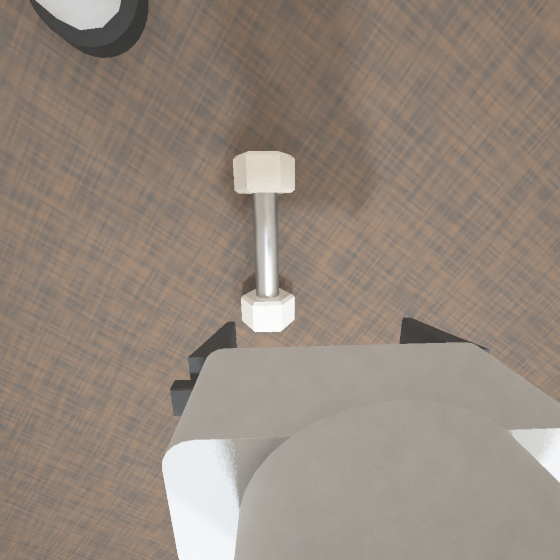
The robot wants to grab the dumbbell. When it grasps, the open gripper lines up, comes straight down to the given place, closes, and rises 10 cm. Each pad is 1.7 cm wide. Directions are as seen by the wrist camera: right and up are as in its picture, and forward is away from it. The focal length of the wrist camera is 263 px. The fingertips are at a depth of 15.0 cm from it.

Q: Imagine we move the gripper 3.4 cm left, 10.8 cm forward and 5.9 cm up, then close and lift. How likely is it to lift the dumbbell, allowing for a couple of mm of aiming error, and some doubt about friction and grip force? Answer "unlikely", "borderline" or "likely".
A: borderline

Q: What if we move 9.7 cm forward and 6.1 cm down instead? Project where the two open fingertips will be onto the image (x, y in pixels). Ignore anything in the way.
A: (253, 378) and (353, 375)

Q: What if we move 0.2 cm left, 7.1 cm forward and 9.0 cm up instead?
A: (247, 209) and (359, 207)

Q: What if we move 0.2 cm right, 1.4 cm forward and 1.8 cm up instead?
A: (243, 300) and (393, 296)

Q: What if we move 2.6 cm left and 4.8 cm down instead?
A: (189, 419) and (354, 414)
